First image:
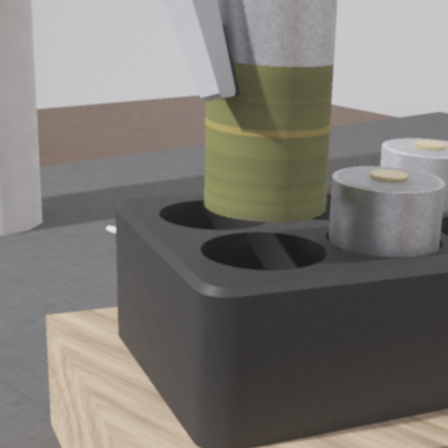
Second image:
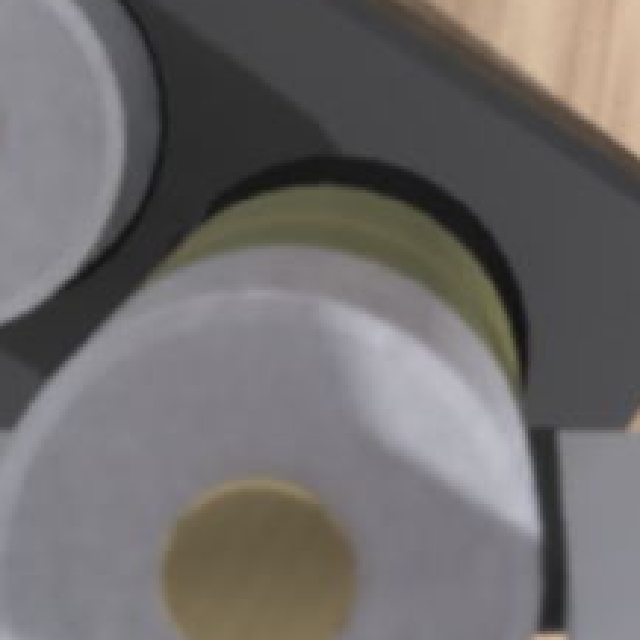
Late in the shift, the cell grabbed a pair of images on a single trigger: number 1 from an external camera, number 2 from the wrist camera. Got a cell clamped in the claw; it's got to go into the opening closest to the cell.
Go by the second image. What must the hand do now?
It's lined up and straight, so guide it straight in.
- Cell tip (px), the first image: [265, 206]
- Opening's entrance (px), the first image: [264, 250]
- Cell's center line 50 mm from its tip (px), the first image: [272, 18]
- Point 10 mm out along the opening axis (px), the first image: [265, 215]
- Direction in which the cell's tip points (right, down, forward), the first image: [-0.07, 0.94, 0.33]
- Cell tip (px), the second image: [322, 378]
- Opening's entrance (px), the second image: [336, 348]
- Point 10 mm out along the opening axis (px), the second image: [330, 369]
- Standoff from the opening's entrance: 12 mm
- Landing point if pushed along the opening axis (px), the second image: [331, 352]
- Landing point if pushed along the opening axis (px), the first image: [264, 249]
